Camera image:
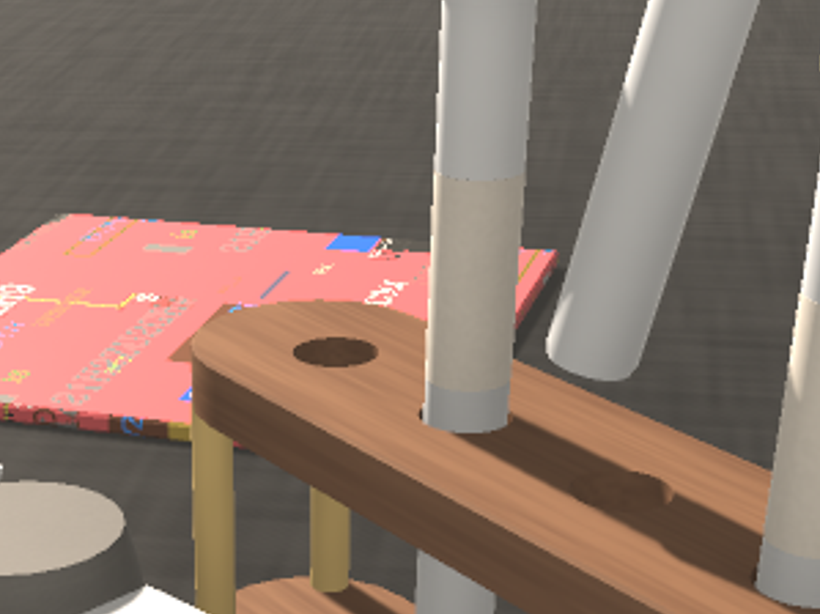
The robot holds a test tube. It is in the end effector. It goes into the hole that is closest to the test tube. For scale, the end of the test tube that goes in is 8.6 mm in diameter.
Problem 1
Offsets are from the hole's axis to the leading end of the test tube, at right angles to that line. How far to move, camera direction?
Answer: 2.0 mm toward the camera.
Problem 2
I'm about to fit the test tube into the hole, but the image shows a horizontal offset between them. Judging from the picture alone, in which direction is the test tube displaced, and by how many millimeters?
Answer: Left, 4.1 mm.
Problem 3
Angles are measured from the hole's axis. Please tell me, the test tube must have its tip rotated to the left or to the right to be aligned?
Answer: To the right.
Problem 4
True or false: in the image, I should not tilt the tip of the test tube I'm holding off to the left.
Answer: True
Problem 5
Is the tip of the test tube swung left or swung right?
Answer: It's swung left.
